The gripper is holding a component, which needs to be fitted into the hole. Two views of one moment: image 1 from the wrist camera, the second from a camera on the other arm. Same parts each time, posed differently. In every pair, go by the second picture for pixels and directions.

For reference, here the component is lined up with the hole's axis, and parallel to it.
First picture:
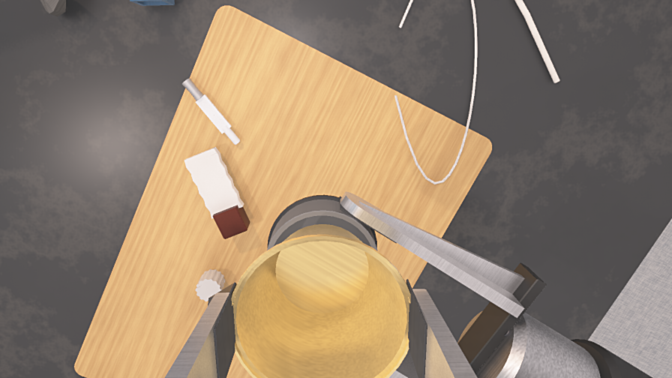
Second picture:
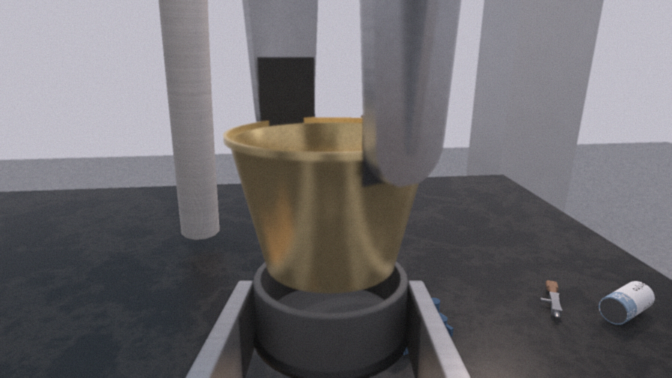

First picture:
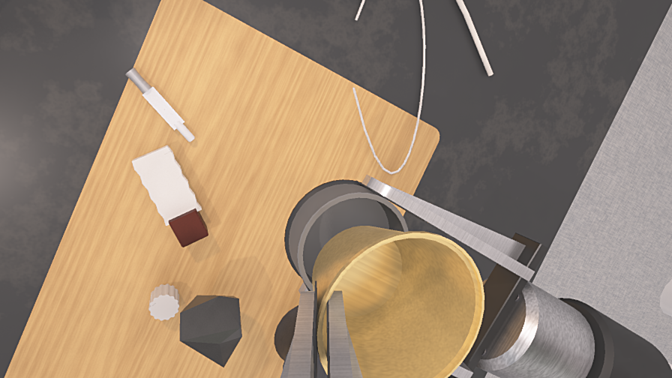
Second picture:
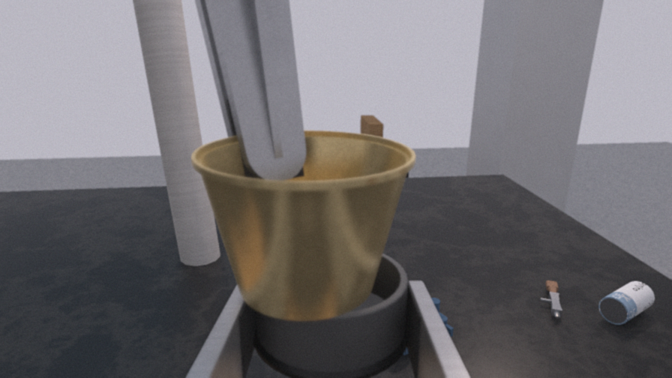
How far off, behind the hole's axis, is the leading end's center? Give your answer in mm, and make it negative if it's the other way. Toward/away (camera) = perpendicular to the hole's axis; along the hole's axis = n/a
-6.3
